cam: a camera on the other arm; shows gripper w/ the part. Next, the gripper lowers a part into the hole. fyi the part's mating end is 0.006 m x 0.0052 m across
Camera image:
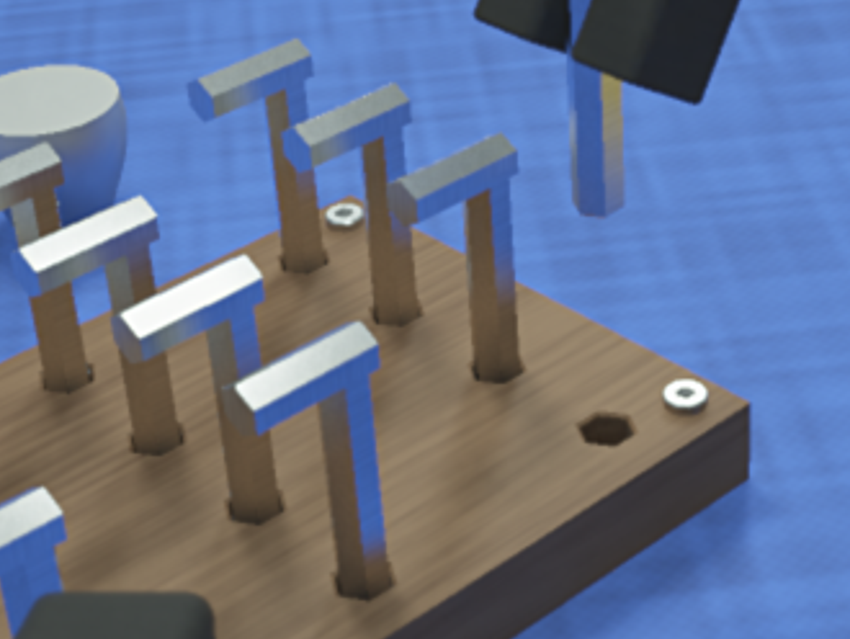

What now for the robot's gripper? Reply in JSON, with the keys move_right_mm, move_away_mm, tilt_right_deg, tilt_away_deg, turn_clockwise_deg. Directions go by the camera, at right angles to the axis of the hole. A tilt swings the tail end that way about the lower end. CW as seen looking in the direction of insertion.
{"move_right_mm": 0.1, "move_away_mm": 0.2, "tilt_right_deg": 0, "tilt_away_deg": 0, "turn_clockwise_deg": 0}
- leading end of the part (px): [598, 206]
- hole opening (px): [606, 428]
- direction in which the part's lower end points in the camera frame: [0.03, 0.85, 0.53]
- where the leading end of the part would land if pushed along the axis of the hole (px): [605, 429]
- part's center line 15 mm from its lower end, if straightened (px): [594, 84]
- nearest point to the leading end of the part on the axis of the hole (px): [599, 205]
